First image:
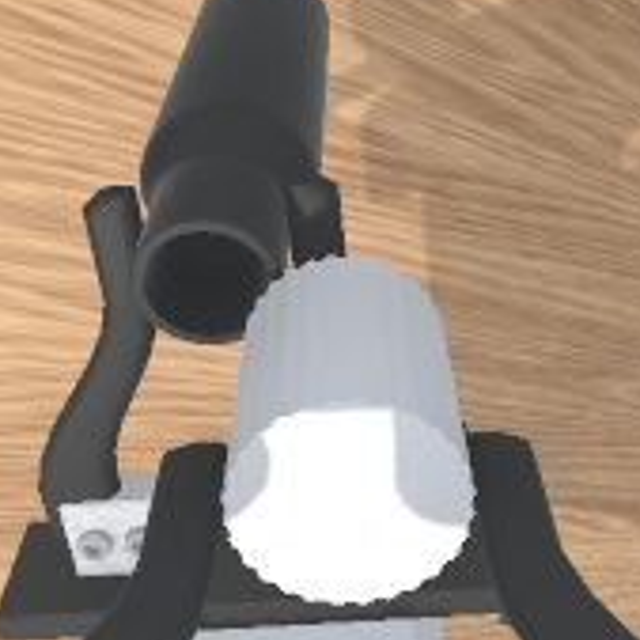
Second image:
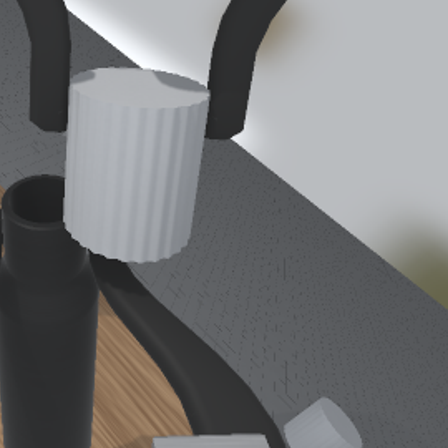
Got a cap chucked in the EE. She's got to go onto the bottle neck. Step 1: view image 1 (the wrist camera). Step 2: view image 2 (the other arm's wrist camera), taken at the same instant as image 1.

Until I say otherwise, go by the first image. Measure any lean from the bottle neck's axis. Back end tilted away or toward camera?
toward
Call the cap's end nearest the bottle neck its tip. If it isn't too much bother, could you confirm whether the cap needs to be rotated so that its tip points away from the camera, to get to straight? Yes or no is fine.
No
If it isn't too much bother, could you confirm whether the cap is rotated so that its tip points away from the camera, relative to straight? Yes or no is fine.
Yes
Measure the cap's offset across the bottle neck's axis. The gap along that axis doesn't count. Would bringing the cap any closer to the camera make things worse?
No
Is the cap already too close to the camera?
No
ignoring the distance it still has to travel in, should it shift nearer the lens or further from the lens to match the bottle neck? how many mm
nearer the lens, 6 mm
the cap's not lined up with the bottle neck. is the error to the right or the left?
to the right
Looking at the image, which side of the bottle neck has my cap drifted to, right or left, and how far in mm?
Right, 20 mm
